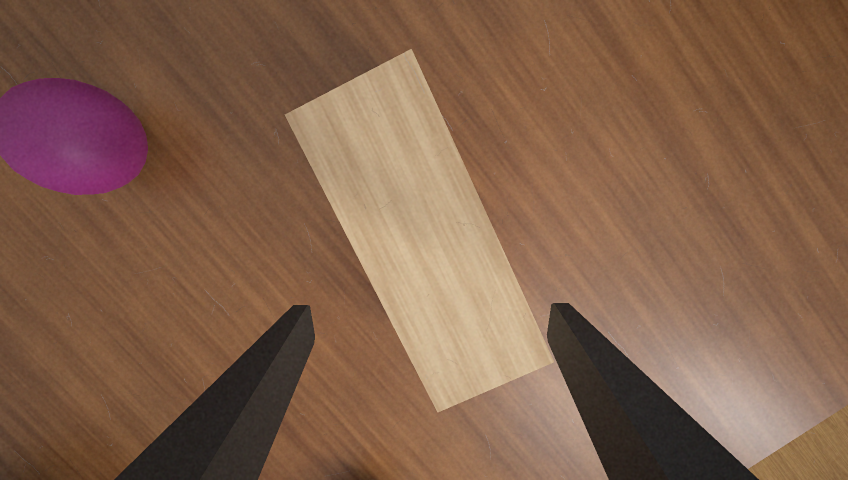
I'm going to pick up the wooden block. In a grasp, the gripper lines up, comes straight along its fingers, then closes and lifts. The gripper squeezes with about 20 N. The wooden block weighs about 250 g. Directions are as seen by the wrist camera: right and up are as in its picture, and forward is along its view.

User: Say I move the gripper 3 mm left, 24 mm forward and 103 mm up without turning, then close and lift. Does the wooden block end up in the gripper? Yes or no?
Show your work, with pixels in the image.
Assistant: Open fingertips: (325, 41) and (519, 37)
Their height above the table: 48 mm
Way in: clear.
The fingers overlap it by 14 mm from their tips.
They meet a corner or a slope.
That's too steep for friction to hold.
Answer: No
